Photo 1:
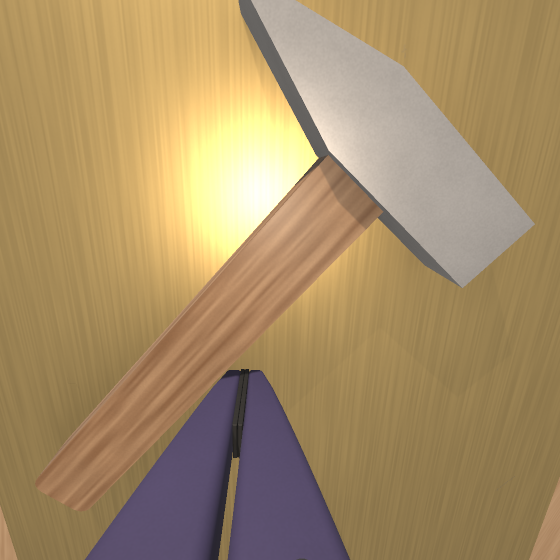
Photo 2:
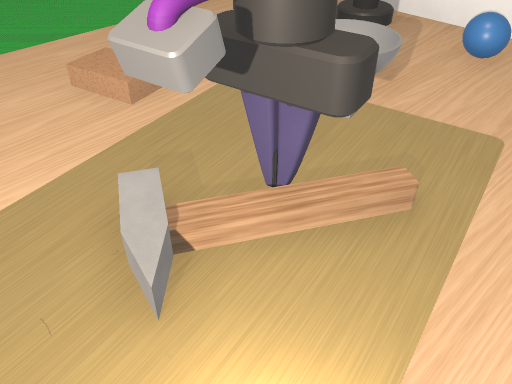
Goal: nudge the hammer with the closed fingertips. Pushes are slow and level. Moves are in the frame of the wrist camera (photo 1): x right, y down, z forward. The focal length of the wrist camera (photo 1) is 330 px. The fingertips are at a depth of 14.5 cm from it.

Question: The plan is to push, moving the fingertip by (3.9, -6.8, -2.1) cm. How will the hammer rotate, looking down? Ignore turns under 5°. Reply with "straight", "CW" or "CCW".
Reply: CW

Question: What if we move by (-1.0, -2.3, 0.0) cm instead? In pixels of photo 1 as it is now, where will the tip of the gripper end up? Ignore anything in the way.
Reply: (223, 330)
